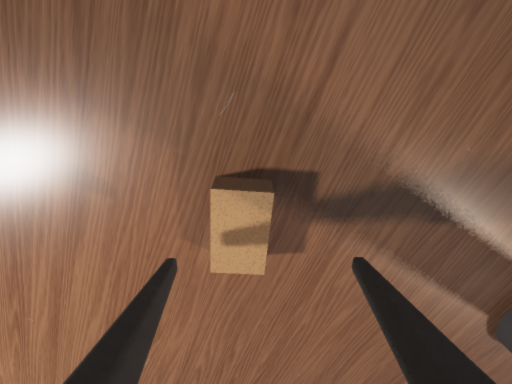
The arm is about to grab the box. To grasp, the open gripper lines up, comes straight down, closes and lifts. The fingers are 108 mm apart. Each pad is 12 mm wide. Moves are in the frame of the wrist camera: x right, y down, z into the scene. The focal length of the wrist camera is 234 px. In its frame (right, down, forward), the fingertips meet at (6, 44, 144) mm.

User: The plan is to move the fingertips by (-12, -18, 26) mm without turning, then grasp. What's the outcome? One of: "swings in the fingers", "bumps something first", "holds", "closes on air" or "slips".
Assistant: holds

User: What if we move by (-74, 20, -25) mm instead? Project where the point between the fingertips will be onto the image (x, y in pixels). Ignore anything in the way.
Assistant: (121, 319)

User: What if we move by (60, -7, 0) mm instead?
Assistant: (363, 251)
